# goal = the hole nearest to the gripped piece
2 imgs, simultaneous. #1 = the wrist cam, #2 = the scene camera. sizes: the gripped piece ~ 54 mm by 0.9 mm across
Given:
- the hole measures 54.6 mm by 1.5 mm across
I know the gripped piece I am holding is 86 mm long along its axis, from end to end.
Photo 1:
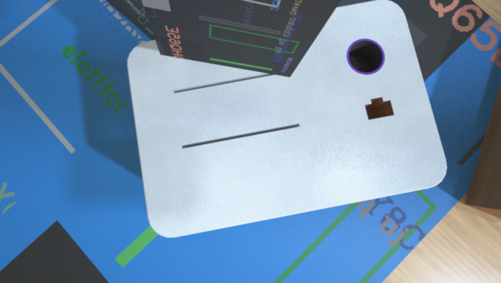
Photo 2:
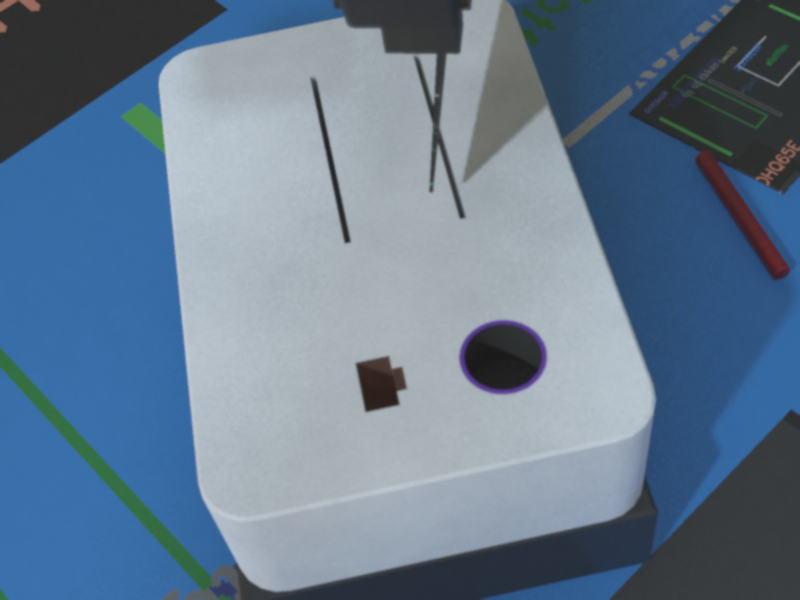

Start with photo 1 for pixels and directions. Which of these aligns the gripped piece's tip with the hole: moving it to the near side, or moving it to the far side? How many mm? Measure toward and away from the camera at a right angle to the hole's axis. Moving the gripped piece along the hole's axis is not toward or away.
1.6 mm to the near side
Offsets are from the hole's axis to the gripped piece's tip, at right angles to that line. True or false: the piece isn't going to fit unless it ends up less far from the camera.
True
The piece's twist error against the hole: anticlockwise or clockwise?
The twist error is clockwise.
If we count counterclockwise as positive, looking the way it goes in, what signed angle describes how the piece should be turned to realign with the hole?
16.8°
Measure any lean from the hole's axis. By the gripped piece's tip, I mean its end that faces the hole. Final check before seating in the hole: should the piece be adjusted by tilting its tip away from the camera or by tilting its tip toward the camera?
It should be adjusted by tilting its tip 3.6° away from the camera.
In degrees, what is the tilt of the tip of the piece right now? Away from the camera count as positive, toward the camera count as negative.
-3.6°
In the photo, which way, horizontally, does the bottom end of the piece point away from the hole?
Left
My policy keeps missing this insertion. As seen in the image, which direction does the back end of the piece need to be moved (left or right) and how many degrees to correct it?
Left, 10.8 degrees
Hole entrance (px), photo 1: (230, 81)
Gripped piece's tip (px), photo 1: (227, 65)
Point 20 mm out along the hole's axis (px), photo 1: (226, 62)
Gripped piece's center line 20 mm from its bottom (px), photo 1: (231, 35)
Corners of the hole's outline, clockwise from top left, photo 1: (174, 90), (285, 69), (286, 72), (175, 93)
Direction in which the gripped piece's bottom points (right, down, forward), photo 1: [-0.16, 0.22, 0.96]
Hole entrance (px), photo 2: (438, 132)
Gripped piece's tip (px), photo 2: (441, 91)
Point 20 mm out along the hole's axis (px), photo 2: (431, 70)
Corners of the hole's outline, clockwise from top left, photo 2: (413, 57), (419, 56), (465, 215), (459, 216)
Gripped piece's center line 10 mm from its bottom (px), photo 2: (442, 64)
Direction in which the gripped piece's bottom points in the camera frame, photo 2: [-0.01, 0.43, 0.90]
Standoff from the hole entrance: 13.3 mm
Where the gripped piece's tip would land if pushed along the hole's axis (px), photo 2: (445, 131)
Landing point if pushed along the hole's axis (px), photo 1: (230, 77)
